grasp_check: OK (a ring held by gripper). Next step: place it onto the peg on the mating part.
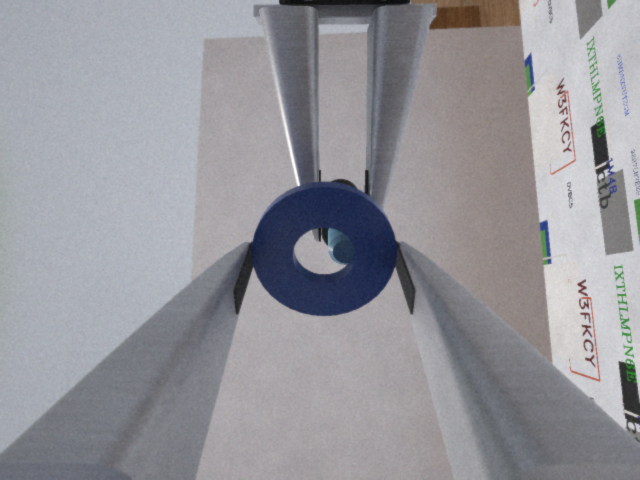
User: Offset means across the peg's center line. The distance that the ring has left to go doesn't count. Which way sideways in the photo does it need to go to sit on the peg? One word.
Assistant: right
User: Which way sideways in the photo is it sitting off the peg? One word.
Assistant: left
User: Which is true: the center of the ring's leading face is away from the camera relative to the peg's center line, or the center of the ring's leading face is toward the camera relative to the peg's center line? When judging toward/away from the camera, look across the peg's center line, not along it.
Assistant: Toward
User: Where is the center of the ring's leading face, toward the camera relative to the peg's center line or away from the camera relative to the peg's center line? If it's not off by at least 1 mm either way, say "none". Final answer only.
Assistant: Toward
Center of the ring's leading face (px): (324, 248)
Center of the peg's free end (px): (346, 251)
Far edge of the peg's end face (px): (346, 263)
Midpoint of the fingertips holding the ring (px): (324, 251)
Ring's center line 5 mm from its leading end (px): (324, 253)
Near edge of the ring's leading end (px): (319, 181)
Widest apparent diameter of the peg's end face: 27 px
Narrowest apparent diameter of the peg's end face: 23 px
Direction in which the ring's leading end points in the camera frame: [0.00, -0.41, 0.91]
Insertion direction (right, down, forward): [0.01, -0.42, 0.91]
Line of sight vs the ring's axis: 27°
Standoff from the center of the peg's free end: 9.8 mm
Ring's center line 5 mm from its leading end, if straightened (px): (324, 253)
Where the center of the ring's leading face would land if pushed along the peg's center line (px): (324, 238)
